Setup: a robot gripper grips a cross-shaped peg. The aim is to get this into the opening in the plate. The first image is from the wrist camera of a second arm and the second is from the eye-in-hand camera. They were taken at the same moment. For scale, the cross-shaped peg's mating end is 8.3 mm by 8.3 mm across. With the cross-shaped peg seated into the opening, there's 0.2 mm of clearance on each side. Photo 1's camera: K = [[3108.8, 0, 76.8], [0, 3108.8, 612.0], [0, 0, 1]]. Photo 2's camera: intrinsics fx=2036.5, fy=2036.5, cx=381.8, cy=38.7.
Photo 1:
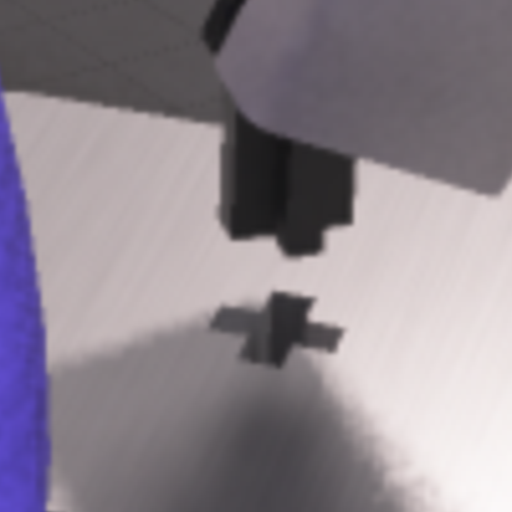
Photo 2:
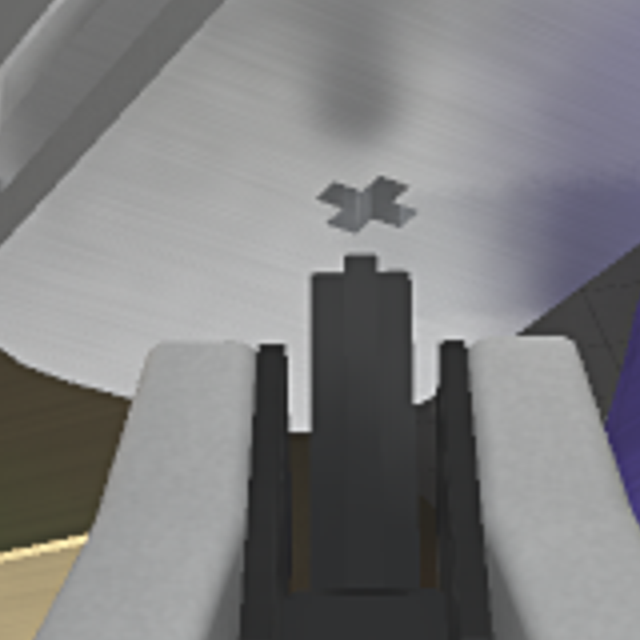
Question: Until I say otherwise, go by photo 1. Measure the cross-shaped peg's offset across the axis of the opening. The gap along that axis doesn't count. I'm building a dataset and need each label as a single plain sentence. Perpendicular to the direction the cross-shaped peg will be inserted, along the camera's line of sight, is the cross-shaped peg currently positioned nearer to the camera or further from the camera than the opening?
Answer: It is positioned further from the camera.
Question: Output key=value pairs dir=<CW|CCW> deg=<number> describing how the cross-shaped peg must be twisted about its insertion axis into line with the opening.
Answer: dir=CW deg=32.8
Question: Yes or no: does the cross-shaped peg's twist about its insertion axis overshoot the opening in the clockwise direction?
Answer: No
